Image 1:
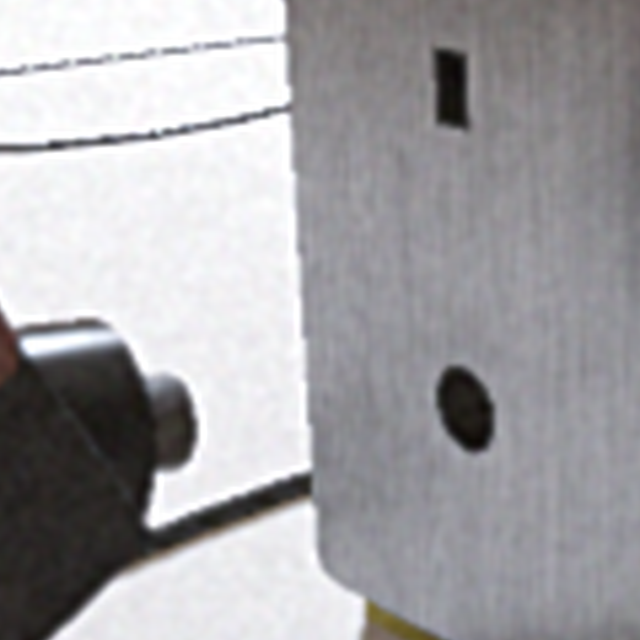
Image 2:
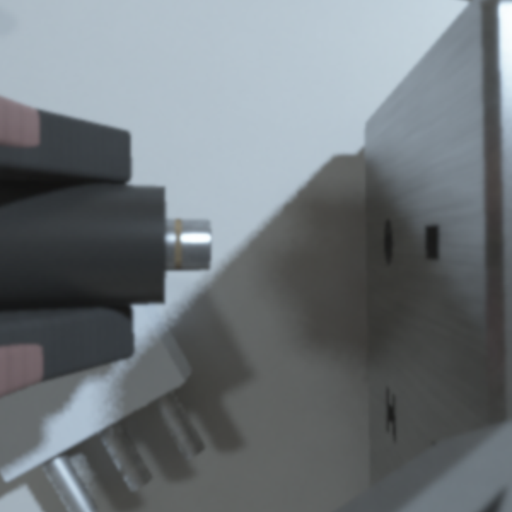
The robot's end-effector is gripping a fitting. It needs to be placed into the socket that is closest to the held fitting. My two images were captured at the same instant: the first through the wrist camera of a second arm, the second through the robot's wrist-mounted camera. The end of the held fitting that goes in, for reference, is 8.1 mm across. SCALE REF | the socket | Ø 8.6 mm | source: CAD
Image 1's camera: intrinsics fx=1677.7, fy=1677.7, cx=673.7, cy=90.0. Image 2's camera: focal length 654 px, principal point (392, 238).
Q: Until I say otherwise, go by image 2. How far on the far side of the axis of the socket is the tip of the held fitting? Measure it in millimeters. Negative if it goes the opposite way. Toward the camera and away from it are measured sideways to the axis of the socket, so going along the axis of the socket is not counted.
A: -8.3
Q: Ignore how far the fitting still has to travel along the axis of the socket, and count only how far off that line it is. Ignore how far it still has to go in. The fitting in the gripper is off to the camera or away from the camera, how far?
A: To the camera, 8.3 mm.
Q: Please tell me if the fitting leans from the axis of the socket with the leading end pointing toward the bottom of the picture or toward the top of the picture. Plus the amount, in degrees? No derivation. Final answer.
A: Down, 1°
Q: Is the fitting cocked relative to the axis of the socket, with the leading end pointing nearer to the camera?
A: No
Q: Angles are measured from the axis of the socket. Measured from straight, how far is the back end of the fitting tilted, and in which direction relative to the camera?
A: 8°, toward the camera
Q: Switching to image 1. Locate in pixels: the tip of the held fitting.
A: (172, 421)
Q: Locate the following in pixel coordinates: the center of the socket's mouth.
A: (465, 409)
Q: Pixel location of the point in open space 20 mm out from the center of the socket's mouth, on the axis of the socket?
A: (285, 478)
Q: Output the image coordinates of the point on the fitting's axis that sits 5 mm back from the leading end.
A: (114, 432)
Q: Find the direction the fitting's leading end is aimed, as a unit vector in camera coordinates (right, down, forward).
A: [0.68, -0.01, 0.73]
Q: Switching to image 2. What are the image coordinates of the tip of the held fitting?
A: (209, 245)
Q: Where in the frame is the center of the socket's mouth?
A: (388, 242)
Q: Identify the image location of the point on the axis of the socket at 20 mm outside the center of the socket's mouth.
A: (274, 244)
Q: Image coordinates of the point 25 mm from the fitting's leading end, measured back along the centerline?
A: (29, 245)
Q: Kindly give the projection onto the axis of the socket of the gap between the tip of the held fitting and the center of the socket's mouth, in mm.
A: 30.0 mm
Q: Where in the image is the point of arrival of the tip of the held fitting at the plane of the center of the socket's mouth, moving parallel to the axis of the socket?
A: (397, 242)
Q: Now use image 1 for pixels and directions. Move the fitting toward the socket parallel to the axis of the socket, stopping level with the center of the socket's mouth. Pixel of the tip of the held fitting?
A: (461, 324)
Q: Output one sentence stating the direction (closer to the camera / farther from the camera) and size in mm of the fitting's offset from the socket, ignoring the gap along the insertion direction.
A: The fitting is 3.6 mm closer to the camera.
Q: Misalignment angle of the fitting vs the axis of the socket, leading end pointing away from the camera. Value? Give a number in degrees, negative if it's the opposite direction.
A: 3
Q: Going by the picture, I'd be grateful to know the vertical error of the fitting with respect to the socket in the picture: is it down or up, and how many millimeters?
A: Up, 7.5 mm
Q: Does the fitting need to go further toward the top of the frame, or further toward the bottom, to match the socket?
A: Further toward the bottom
